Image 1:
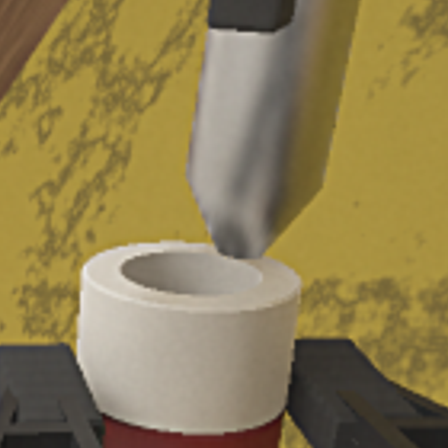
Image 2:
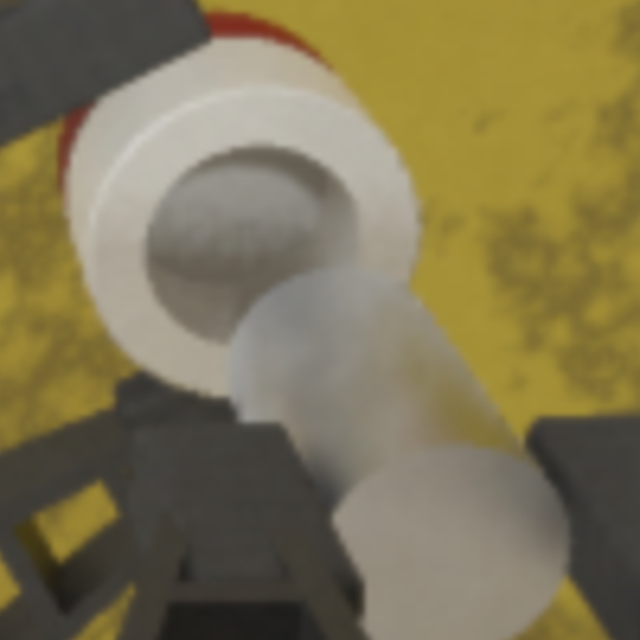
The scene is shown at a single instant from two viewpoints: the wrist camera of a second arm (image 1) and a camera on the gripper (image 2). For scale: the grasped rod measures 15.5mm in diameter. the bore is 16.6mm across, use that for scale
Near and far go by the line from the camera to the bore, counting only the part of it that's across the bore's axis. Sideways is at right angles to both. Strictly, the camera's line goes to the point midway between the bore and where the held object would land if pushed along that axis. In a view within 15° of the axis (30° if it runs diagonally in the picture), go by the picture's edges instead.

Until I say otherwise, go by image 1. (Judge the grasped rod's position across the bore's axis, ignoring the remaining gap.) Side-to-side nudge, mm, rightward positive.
-5.4 mm

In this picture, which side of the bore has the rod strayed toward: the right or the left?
It has strayed toward the right.

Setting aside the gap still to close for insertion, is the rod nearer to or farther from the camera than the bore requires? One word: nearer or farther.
farther

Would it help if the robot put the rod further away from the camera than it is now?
No
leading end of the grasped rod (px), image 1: (239, 253)
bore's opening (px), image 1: (189, 272)
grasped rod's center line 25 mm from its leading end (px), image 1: (276, 45)
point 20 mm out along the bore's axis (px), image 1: (206, 110)
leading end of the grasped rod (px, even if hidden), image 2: (303, 314)
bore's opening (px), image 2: (252, 247)
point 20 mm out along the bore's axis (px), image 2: (300, 340)
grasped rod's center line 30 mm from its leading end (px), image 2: (407, 492)
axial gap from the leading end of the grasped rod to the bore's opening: 2.0 mm
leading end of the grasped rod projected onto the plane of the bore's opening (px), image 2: (298, 305)
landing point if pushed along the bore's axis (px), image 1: (237, 268)
